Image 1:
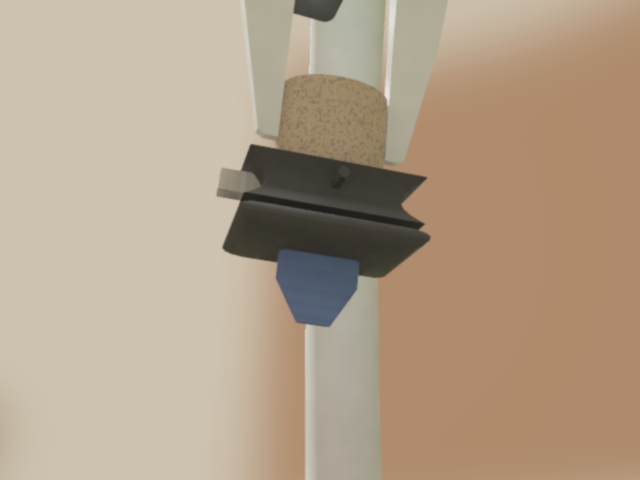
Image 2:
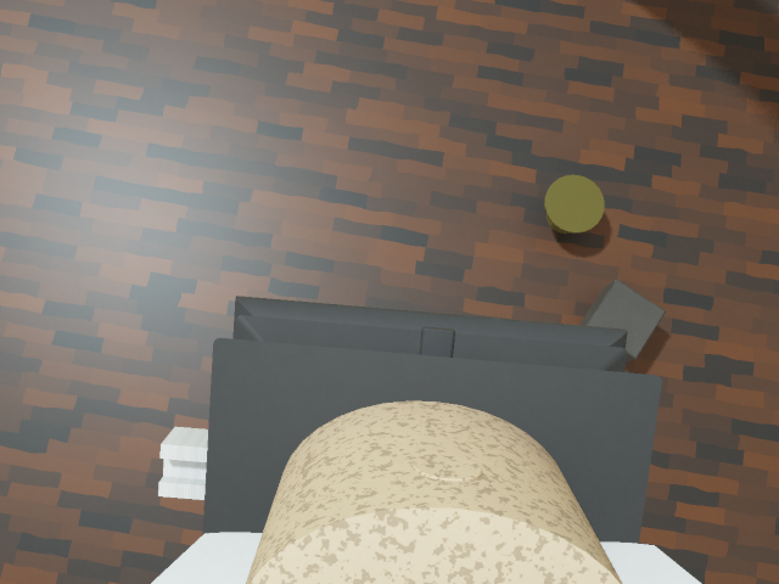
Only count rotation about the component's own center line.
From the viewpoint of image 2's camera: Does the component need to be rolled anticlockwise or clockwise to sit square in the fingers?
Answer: anticlockwise
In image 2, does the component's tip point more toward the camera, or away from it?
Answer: away
